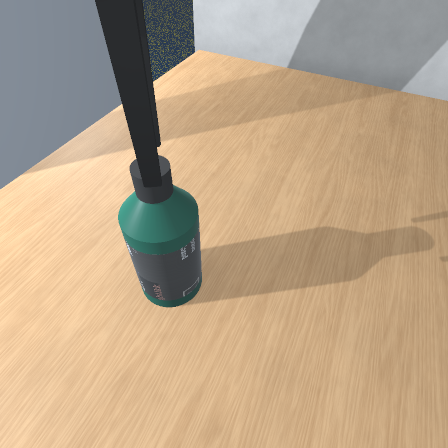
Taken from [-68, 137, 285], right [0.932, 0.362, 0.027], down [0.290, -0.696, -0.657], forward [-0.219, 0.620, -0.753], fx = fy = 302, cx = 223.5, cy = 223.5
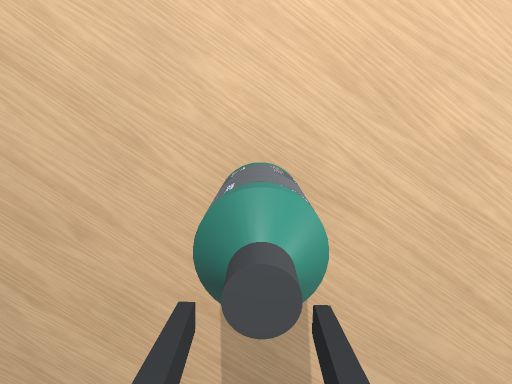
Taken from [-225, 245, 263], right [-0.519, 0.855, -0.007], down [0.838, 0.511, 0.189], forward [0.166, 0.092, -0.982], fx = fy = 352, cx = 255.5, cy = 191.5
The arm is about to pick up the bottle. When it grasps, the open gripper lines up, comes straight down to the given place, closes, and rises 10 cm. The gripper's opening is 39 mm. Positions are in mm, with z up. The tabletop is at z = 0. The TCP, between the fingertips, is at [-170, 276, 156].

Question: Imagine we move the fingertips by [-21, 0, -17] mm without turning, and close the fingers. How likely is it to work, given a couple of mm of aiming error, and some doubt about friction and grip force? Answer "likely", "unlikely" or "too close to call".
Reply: unlikely
